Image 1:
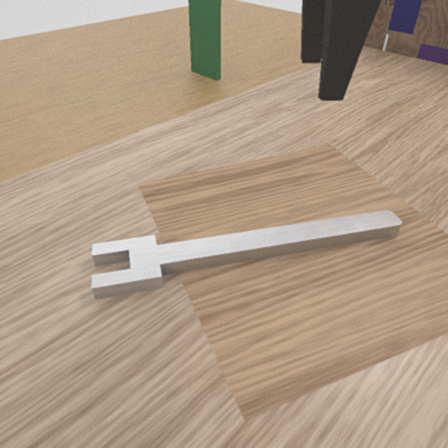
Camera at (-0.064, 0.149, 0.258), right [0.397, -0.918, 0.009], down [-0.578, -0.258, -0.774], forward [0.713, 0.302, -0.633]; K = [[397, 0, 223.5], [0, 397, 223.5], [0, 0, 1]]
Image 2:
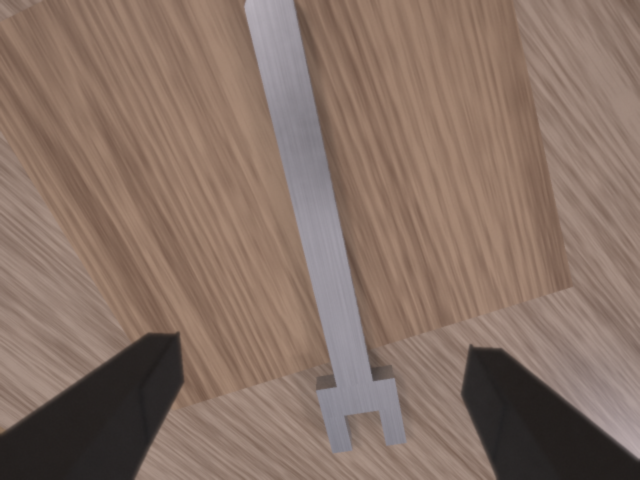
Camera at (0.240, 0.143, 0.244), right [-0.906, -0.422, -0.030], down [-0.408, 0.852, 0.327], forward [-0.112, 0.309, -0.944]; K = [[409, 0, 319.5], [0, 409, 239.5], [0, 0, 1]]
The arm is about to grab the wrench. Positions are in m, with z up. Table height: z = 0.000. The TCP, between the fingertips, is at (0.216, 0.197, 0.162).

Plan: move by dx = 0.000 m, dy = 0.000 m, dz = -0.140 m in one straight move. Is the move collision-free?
Yes.

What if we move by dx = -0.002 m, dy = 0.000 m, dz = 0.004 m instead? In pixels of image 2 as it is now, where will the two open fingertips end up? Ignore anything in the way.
(184, 371) and (478, 385)

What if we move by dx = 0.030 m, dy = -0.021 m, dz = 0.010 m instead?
(54, 245) and (403, 259)
